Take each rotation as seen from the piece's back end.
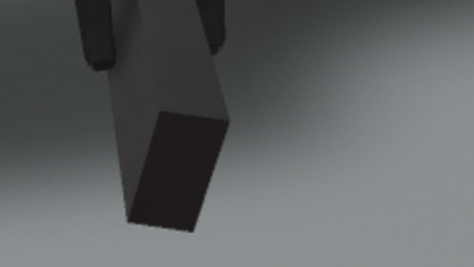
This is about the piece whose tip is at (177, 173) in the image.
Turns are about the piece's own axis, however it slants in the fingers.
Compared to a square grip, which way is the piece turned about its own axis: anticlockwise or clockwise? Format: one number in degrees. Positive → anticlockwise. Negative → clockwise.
19

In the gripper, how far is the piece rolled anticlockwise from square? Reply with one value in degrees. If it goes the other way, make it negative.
19
